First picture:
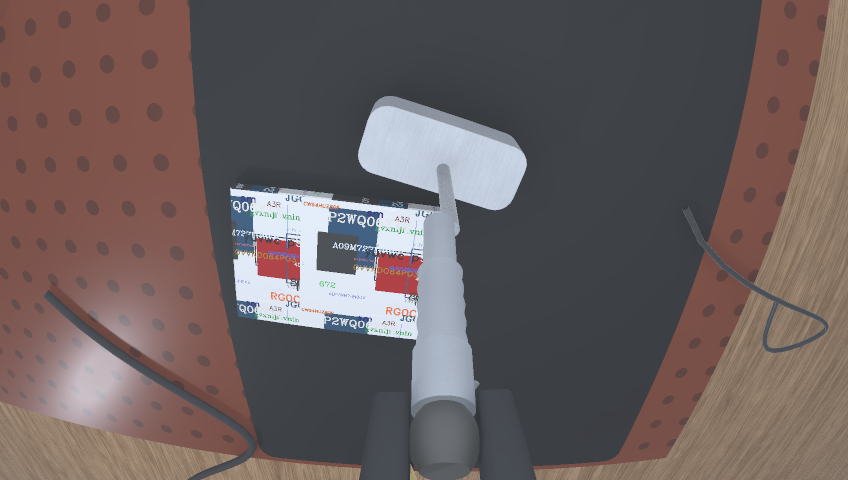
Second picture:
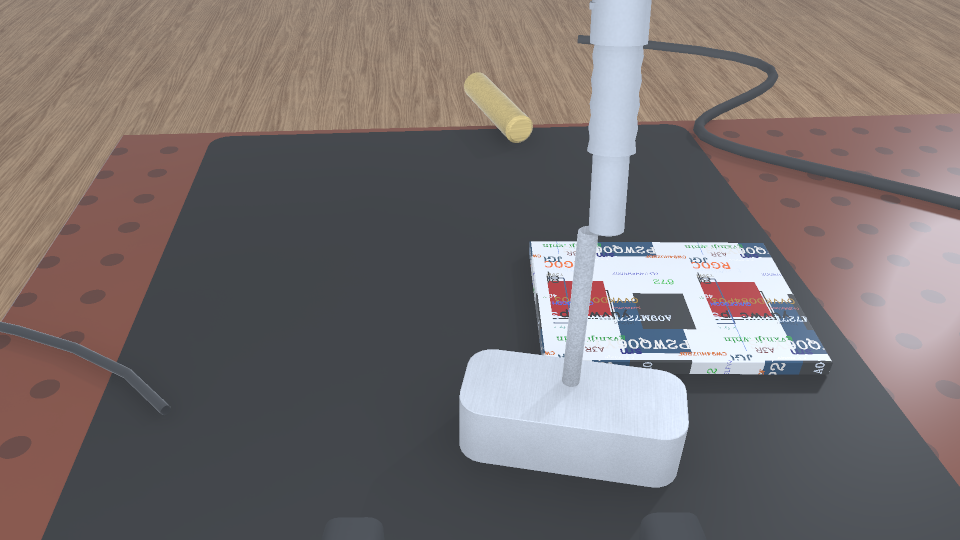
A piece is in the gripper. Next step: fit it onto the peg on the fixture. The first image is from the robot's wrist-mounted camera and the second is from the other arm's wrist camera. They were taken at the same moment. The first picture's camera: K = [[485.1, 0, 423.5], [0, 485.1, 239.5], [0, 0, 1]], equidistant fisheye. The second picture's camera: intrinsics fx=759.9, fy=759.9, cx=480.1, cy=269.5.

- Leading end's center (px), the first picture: (438, 223)
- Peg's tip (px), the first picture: (451, 230)
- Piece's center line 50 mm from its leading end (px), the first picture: (441, 342)
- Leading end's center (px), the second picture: (606, 230)
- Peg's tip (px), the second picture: (588, 230)
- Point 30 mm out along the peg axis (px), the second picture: (599, 139)
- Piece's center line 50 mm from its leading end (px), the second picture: (617, 56)
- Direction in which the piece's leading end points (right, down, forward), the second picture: [0.00, 0.92, 0.39]
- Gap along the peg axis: 1.7 mm
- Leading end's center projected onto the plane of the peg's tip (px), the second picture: (605, 235)
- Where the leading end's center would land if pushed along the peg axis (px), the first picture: (438, 221)

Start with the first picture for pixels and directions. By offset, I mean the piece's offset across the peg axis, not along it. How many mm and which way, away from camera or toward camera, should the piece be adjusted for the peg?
3.8 mm away from the camera.

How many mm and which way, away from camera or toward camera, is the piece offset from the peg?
3.8 mm toward the camera.

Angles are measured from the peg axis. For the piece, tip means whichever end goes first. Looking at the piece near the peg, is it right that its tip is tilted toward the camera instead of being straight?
Yes

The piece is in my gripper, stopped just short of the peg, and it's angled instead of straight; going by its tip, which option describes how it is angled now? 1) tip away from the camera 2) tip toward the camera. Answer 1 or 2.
2

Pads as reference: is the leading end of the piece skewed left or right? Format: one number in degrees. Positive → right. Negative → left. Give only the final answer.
1

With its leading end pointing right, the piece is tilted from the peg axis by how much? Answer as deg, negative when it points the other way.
2

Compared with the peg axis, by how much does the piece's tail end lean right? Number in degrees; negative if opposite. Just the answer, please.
-2

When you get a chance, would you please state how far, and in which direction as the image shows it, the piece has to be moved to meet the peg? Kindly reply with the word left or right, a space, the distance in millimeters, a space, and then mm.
right 3.9 mm
